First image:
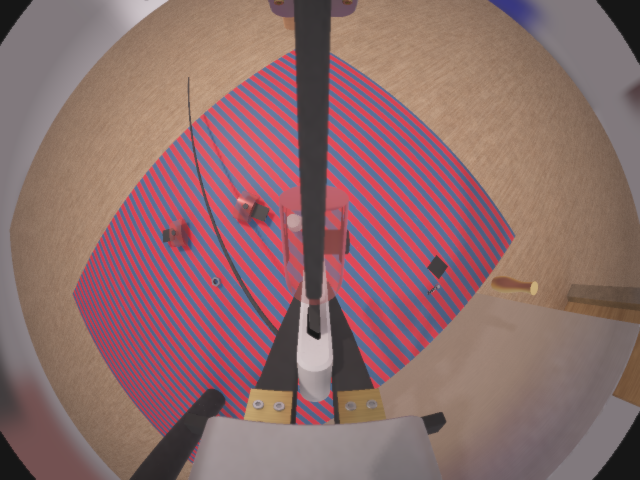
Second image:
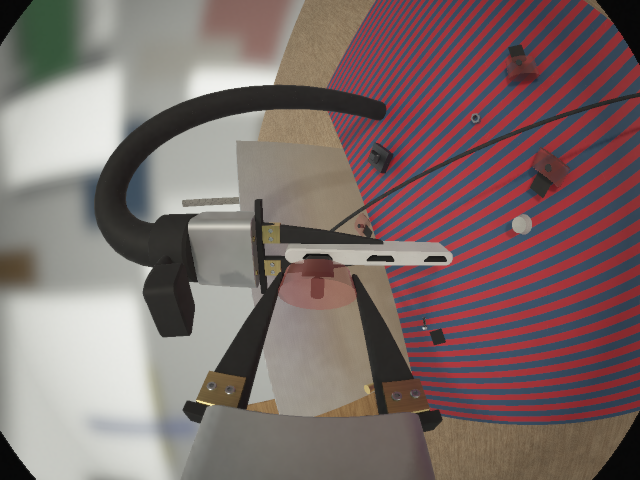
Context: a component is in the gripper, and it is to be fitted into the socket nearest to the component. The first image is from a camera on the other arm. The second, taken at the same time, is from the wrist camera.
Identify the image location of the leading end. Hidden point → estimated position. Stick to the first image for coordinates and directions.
(314, 315)

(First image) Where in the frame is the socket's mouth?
(313, 319)

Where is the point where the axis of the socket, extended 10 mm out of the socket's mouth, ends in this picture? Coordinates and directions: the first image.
(313, 303)

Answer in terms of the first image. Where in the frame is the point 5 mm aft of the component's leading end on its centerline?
(314, 307)

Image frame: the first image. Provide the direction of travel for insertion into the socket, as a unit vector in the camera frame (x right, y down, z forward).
[0.00, 0.93, 0.37]

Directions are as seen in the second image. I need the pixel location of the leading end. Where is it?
(318, 258)

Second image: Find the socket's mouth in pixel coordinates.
(317, 256)

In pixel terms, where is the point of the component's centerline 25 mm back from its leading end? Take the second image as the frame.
(318, 271)

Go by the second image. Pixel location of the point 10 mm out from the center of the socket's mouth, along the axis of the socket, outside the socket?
(317, 261)

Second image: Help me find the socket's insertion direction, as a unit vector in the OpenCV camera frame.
[0.03, -0.34, 0.94]

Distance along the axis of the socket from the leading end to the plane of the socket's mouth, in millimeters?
2 mm

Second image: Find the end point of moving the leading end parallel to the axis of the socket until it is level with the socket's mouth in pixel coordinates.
(318, 257)

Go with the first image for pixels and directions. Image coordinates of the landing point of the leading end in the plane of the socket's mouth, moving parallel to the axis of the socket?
(314, 318)

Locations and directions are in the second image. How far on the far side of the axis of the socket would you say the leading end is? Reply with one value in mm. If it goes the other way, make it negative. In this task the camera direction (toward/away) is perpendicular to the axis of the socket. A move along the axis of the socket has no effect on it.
0

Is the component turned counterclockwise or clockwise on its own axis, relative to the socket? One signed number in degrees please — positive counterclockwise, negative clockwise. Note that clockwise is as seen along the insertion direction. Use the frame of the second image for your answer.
0
